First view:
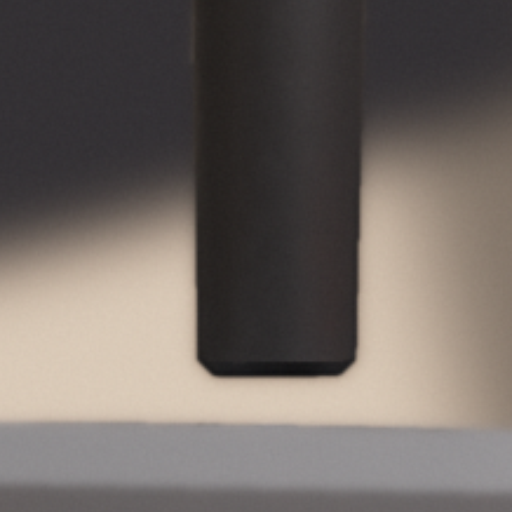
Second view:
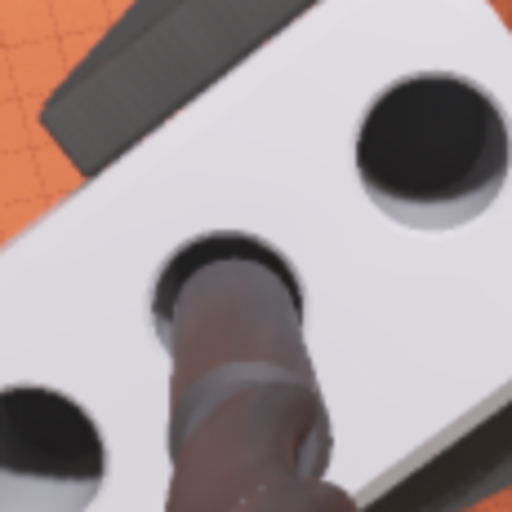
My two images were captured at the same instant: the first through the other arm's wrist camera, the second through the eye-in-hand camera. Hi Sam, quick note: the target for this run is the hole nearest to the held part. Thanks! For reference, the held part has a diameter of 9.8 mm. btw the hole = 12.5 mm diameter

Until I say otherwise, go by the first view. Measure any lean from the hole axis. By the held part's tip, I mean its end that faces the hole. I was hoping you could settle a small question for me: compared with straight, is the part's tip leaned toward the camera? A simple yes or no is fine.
No
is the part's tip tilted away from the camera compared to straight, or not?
yes
